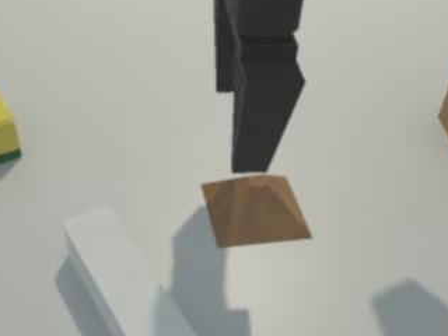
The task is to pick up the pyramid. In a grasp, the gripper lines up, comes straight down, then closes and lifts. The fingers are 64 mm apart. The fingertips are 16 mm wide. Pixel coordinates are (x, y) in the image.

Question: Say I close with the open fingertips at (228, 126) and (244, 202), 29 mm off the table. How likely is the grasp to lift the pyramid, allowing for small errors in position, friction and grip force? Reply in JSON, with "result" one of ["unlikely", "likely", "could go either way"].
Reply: {"result": "unlikely"}
